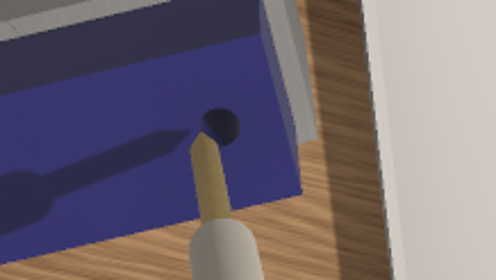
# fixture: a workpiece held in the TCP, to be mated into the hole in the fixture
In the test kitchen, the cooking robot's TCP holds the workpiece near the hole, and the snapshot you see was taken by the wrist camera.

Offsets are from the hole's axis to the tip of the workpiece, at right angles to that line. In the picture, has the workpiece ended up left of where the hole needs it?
Yes
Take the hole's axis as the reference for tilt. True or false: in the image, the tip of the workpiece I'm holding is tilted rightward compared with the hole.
False
